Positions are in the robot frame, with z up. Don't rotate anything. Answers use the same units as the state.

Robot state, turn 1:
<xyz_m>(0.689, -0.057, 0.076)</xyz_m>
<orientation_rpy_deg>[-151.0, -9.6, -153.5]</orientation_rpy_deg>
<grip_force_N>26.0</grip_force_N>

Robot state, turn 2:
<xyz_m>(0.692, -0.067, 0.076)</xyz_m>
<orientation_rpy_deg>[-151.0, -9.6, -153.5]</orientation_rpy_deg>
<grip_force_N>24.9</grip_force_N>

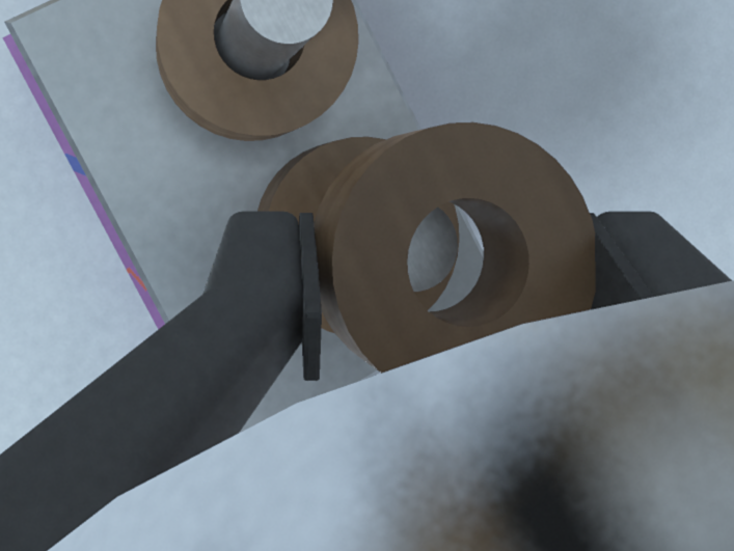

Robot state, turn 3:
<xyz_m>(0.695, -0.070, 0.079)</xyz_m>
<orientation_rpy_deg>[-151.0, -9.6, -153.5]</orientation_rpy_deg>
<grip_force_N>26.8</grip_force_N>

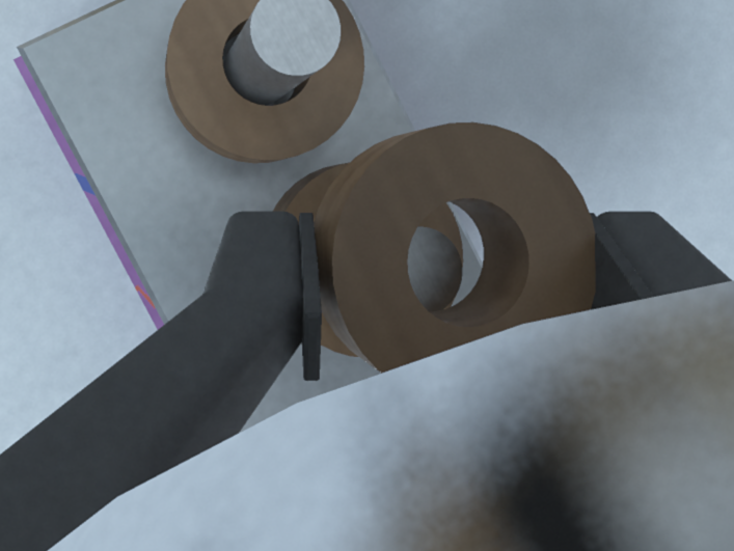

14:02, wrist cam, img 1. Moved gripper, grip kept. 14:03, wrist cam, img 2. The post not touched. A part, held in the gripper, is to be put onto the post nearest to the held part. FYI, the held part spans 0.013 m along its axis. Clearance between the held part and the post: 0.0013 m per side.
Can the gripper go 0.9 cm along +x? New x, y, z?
(0.704, -0.070, 0.079)
